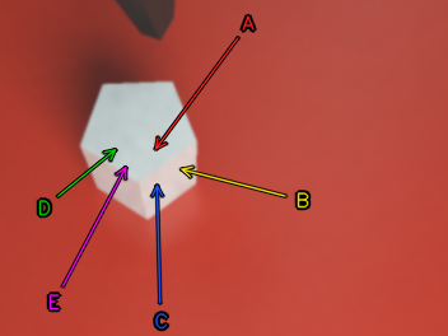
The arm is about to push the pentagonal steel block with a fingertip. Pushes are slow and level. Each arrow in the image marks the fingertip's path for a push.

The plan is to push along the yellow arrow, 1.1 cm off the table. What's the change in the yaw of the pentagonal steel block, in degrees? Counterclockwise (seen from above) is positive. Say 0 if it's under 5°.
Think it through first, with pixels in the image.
The push goes from [285, 196] to [181, 169].
In the image, it goes mostly left.
The center of mass is at [142, 149]. Projected to the push's height, it's at [144, 159].
The push's line passes through the center of mass.
Pushing left, through the center of mass, slides it with almost no turn.
Answer: 0
